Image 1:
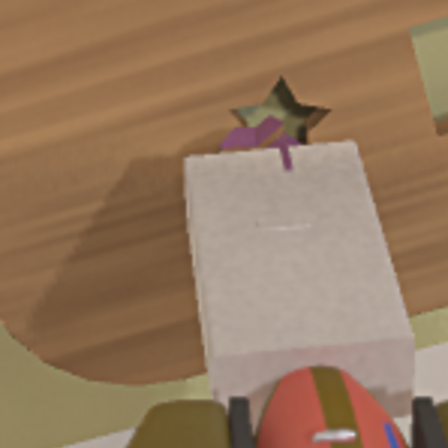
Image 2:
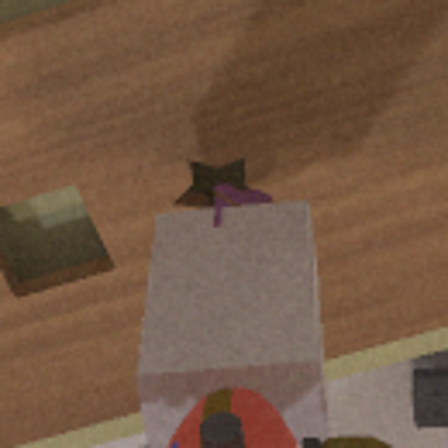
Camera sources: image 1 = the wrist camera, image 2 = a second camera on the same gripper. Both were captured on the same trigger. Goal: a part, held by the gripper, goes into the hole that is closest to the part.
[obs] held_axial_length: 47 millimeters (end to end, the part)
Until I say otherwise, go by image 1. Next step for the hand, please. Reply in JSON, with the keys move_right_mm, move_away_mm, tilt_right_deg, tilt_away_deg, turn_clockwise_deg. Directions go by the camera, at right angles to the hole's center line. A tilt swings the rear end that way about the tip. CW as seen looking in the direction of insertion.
{"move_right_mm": 1.7, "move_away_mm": 0.3, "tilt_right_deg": 0, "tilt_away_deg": -7, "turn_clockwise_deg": -13}
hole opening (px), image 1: (279, 125)
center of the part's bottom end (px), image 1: (261, 140)
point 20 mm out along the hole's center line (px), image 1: (309, 256)
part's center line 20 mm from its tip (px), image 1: (295, 303)
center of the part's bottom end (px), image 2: (237, 205)
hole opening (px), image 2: (218, 190)
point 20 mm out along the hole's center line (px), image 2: (221, 344)
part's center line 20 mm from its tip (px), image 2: (234, 340)
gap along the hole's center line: 2.4 mm
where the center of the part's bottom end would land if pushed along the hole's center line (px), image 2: (236, 189)
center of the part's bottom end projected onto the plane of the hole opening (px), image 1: (258, 126)
